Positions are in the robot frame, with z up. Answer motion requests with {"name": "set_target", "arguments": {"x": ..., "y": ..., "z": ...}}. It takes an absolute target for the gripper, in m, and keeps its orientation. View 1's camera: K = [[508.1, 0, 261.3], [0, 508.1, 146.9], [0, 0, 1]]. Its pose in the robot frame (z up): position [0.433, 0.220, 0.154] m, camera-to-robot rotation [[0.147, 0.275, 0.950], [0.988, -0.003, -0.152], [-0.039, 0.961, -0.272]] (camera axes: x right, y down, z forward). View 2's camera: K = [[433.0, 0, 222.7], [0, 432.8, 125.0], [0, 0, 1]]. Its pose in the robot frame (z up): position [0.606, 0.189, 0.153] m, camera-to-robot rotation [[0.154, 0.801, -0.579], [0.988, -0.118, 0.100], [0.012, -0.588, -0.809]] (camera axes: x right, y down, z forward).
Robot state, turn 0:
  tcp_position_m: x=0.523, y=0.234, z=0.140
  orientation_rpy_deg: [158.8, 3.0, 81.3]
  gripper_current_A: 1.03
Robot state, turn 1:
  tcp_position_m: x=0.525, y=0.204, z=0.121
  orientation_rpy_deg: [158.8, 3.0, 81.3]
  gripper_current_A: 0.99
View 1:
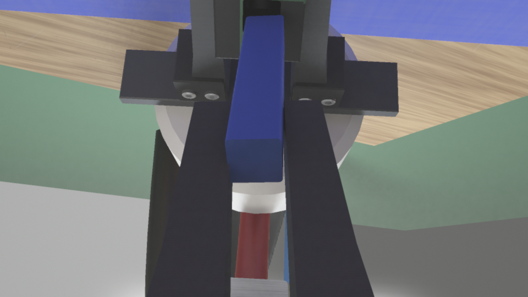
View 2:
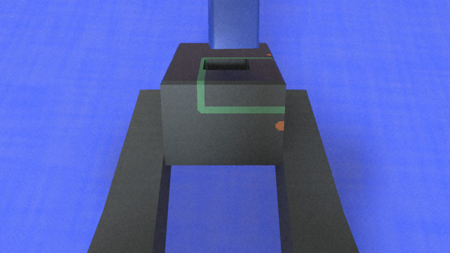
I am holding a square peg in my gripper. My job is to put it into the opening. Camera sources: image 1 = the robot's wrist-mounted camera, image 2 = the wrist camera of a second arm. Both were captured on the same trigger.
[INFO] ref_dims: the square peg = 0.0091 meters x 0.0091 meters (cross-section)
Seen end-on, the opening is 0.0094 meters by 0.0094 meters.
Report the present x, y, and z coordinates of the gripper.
x=0.525, y=0.204, z=0.121
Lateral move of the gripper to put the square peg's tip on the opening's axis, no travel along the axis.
{"name": "set_target", "arguments": {"x": 0.523, "y": 0.203, "z": 0.120}}
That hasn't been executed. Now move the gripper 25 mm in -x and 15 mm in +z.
{"name": "set_target", "arguments": {"x": 0.500, "y": 0.204, "z": 0.136}}
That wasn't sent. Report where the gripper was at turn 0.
x=0.523, y=0.234, z=0.140
